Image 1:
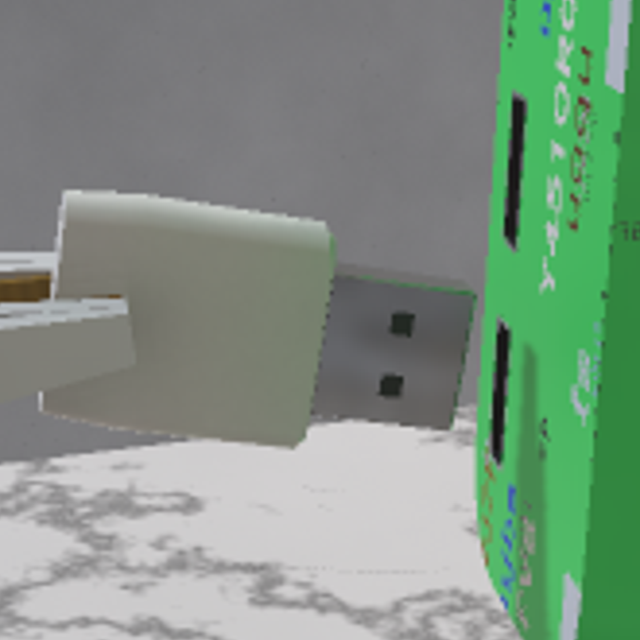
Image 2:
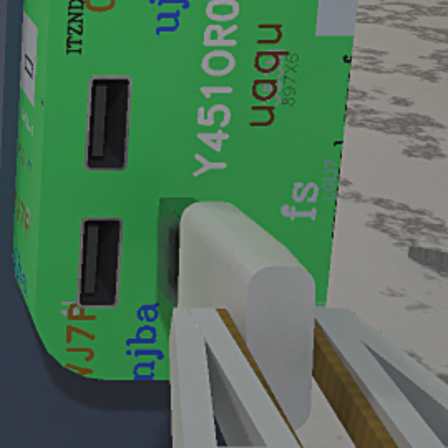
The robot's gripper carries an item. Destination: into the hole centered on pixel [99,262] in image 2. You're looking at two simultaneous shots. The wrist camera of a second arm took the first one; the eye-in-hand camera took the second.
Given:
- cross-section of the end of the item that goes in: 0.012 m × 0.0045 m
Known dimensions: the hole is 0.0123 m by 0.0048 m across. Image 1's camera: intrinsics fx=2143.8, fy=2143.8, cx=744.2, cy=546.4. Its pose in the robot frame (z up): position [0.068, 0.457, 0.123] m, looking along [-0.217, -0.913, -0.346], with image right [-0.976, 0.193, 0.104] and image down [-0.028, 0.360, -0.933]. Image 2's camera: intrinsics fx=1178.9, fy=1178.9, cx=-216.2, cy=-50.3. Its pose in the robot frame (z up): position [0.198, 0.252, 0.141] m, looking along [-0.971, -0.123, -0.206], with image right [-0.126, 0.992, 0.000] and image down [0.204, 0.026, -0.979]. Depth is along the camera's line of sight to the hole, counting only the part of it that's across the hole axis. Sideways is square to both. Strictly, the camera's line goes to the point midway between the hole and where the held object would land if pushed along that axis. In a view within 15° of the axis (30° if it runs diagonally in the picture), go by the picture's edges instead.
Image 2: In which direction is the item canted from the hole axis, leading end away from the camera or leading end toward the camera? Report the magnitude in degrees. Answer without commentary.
away, 6°
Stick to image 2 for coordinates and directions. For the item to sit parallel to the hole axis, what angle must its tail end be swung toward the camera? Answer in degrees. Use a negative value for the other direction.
-6
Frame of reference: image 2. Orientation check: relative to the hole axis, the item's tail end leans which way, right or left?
right
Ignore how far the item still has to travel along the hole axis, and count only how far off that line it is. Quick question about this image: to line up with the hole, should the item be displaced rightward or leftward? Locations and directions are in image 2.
It should be displaced leftward.
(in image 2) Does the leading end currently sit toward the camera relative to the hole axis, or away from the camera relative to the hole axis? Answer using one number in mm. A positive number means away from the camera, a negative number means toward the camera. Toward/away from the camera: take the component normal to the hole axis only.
-0.4
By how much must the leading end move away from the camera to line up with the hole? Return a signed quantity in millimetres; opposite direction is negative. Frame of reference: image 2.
0.4
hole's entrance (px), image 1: [500, 393]
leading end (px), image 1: [459, 356]
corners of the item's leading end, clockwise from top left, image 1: [467, 280], [478, 293], [452, 433], [442, 416]
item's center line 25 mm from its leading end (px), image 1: [150, 315]
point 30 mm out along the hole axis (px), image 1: [147, 391]
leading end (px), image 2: [174, 242]
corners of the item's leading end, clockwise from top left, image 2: [158, 196], [193, 196], [190, 287], [155, 287]
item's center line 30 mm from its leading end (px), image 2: [269, 339]
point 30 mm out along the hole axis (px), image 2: [171, 390]
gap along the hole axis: 5.5 mm
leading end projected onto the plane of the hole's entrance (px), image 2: [161, 223]
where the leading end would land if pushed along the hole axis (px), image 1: [524, 357]
